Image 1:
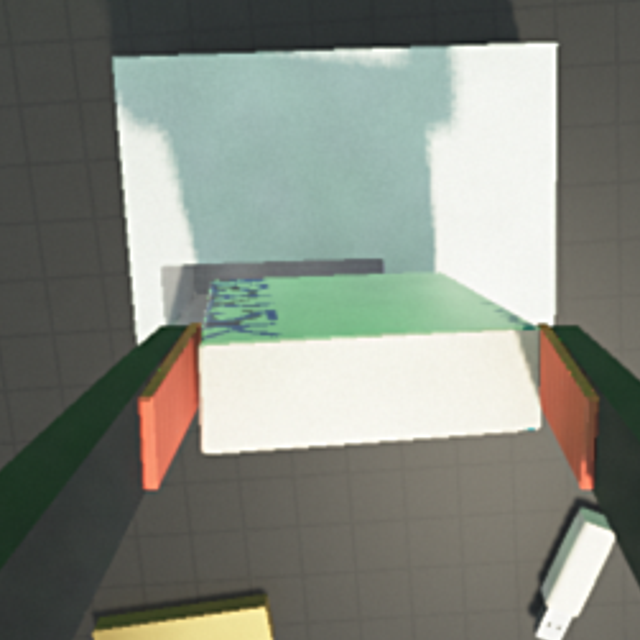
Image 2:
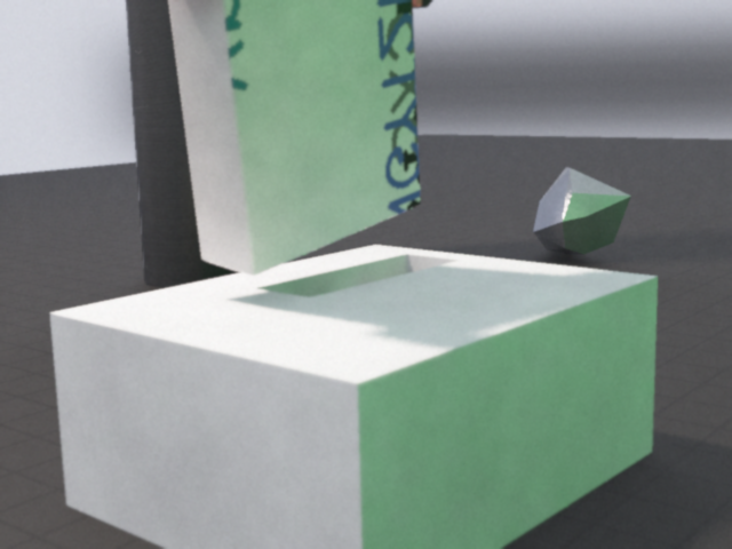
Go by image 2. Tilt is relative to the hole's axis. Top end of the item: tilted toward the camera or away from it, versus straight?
Toward
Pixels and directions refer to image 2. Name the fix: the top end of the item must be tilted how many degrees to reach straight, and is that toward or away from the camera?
11 degrees away from the camera
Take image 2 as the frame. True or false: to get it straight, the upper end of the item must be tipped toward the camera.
False
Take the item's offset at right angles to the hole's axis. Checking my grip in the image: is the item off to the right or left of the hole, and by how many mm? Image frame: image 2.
Left, 10.7 mm
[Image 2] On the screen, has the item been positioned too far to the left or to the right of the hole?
It has been positioned too far to the left.
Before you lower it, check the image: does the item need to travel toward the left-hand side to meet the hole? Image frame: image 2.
No
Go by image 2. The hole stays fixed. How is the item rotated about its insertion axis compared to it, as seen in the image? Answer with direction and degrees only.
clockwise 2 degrees
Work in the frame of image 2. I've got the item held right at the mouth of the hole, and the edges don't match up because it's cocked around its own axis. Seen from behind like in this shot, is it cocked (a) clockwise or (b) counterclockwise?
a
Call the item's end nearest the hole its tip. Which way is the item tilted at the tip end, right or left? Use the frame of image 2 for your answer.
Right
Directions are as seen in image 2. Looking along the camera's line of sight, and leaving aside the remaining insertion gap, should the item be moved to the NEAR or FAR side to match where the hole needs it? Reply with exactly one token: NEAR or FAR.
FAR
